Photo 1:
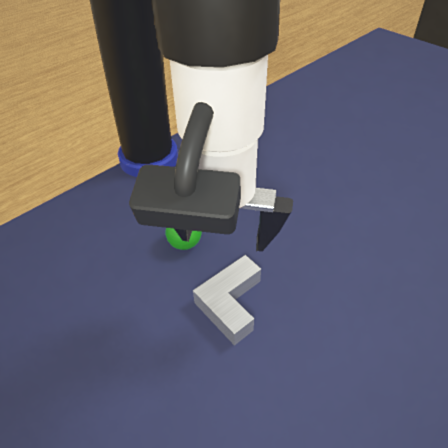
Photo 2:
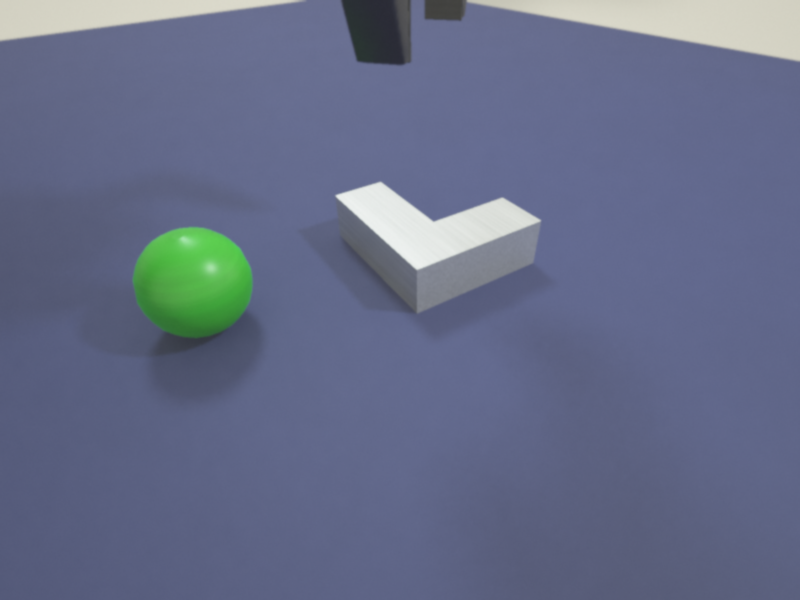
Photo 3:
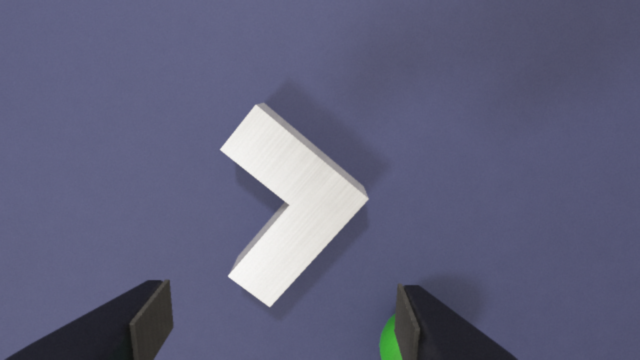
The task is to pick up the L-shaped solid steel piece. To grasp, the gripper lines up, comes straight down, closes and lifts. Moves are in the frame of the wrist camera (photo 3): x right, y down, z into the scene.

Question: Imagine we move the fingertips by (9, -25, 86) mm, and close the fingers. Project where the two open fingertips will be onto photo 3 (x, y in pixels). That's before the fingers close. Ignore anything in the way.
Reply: (255, 200) and (380, 202)

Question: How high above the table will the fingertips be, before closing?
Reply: 11 mm

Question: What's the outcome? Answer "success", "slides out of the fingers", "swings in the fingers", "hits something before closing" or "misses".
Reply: success

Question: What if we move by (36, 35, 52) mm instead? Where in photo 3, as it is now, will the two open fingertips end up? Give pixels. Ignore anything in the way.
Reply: (305, 346) and (456, 349)
